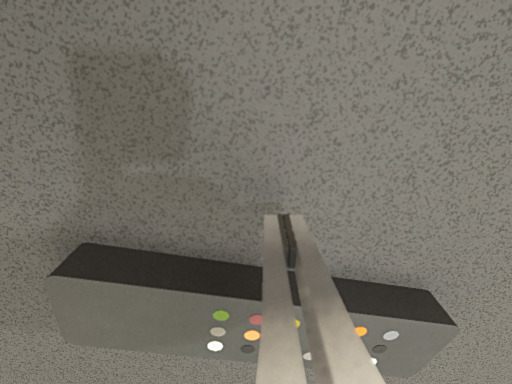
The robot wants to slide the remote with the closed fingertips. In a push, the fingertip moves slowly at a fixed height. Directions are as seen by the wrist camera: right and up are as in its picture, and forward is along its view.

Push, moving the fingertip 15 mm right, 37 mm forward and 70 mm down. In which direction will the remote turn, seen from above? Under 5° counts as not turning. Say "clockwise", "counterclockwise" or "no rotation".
clockwise

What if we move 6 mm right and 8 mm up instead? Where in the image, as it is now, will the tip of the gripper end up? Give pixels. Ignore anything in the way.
(297, 200)

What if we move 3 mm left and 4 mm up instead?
(275, 211)
